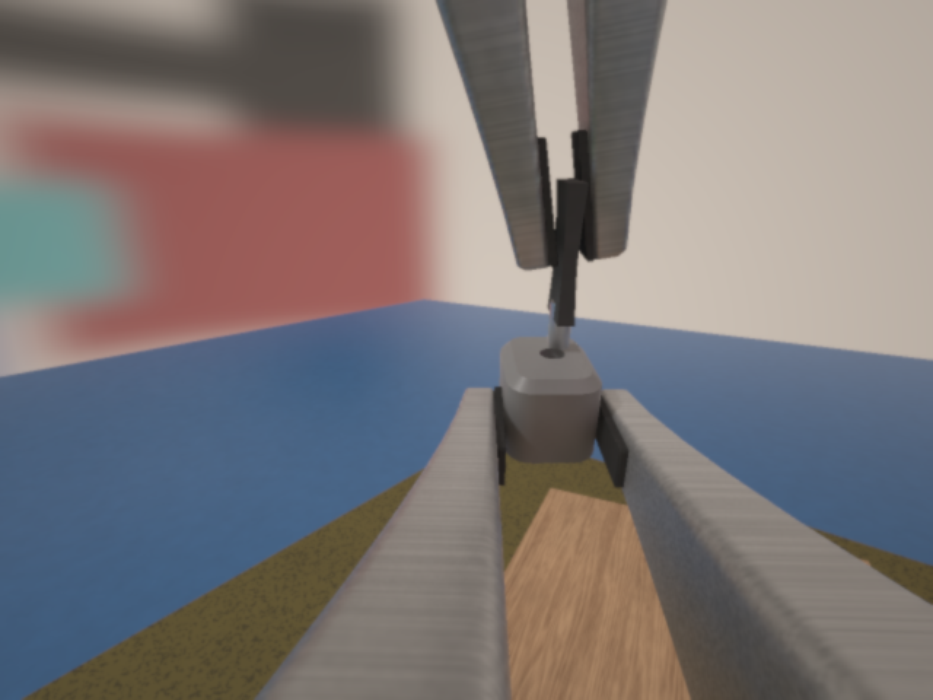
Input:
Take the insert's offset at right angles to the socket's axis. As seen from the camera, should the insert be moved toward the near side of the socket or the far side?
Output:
near
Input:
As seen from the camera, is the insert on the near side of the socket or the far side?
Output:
far
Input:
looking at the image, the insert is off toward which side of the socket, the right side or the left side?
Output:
the right side
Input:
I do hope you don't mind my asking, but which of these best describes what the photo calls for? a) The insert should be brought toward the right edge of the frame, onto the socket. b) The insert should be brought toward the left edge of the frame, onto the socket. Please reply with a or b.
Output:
b
